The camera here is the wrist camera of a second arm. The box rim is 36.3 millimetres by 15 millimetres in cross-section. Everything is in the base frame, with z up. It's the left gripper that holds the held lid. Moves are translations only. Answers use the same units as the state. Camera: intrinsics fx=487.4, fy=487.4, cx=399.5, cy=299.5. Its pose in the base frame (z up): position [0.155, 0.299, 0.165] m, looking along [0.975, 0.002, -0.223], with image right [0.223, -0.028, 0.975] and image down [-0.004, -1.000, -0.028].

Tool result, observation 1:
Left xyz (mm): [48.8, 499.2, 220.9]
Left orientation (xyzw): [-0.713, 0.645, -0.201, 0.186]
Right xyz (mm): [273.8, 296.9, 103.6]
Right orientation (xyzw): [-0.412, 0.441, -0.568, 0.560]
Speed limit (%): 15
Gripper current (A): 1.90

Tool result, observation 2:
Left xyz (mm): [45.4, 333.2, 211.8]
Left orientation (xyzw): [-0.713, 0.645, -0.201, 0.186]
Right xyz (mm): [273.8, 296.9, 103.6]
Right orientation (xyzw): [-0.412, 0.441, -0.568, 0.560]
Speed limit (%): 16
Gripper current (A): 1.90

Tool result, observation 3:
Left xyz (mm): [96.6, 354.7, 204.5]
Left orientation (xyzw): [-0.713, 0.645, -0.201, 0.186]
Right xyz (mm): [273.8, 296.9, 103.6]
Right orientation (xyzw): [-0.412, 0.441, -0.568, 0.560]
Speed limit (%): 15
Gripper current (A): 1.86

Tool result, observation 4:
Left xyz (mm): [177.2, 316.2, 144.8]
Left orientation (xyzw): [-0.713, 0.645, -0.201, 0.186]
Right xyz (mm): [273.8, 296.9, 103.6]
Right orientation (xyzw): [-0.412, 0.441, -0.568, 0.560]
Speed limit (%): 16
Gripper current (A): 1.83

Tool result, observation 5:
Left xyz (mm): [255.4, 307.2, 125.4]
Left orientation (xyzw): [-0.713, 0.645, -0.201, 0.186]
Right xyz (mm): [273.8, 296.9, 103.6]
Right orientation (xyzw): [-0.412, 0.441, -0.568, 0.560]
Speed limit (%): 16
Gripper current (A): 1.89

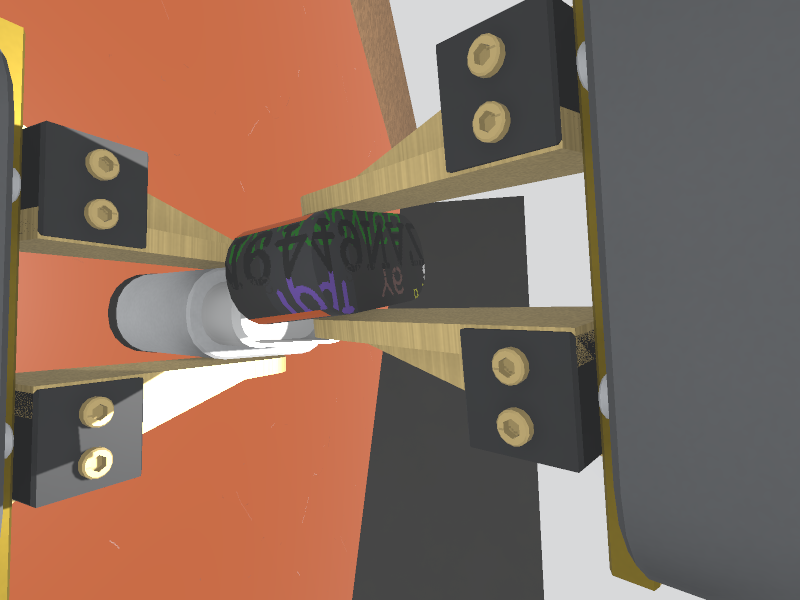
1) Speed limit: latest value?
16%

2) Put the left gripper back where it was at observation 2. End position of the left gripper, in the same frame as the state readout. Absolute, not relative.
[45.4, 333.2, 211.8]
